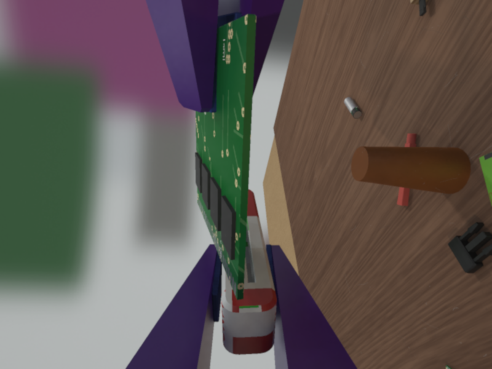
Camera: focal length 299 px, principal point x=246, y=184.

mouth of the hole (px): x=245, y=228
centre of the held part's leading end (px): x=214, y=239
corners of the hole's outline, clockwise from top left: x=239, y=196, x=243, y=196, x=254, y=280, x=248, y=280
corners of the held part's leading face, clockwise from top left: x=197, y=204, x=201, y=203, x=242, y=297, x=236, y=298
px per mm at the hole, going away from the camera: 1.4
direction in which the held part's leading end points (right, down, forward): [-0.04, 0.93, 0.36]
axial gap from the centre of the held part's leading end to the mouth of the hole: 3 mm
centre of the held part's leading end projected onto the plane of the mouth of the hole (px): x=214, y=246

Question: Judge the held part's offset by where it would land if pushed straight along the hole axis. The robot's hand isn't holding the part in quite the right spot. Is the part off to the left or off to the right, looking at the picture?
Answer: It's off to the left.

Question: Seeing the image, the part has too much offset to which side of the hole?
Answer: The left

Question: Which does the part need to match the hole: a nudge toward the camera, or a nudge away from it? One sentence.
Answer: It needs a nudge away from the camera.

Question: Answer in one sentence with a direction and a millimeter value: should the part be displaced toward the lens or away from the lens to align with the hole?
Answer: It should be displaced 11 mm away from the lens.

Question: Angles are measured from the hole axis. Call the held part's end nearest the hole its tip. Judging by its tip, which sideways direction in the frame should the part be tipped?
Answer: Right

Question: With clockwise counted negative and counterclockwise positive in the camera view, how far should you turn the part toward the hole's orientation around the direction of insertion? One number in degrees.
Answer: -14.4°

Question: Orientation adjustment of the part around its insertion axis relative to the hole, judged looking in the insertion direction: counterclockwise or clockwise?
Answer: clockwise

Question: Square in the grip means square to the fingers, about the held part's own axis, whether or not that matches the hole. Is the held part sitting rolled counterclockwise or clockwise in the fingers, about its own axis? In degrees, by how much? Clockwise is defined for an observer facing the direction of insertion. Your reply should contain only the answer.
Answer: clockwise, 15.7°

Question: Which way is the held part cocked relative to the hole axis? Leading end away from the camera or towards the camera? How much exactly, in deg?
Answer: towards, 0.9°
